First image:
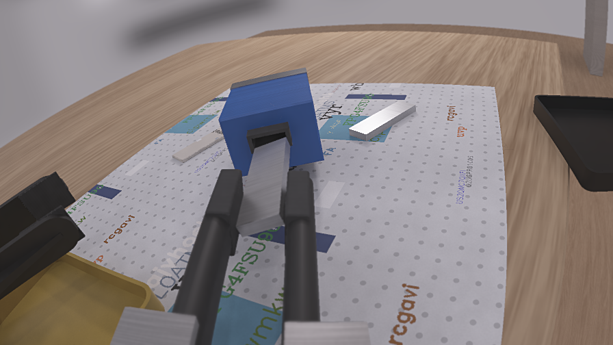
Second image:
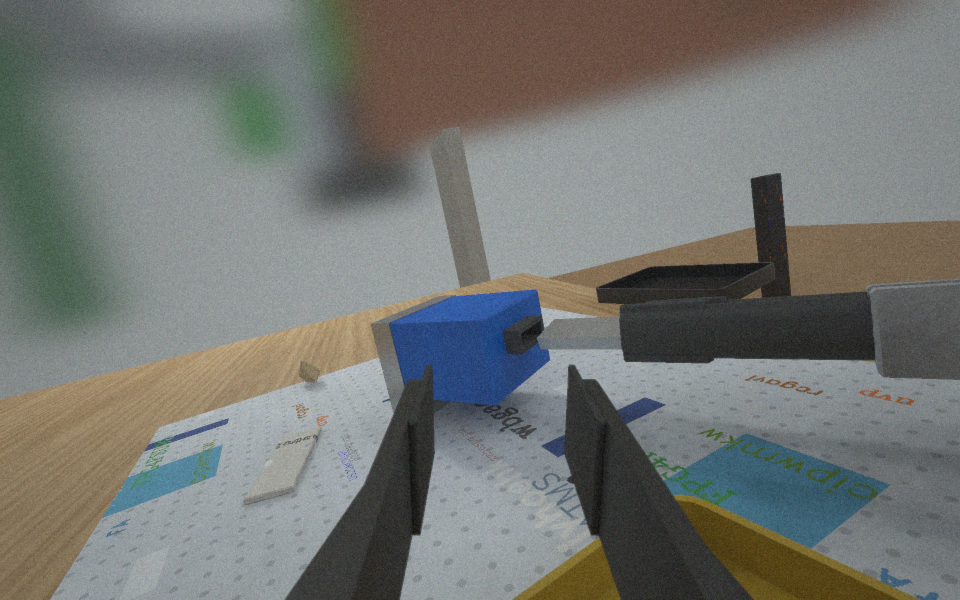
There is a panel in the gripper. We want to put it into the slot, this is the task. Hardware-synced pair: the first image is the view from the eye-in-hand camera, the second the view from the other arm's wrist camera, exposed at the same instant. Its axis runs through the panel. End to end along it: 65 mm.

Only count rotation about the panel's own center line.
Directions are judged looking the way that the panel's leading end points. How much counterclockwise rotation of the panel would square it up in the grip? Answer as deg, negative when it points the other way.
-23.1
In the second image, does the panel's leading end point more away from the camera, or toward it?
Away
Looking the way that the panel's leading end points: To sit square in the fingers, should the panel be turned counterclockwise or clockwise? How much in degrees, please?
23.1° clockwise
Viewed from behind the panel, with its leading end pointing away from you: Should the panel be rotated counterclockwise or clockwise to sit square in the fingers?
Clockwise
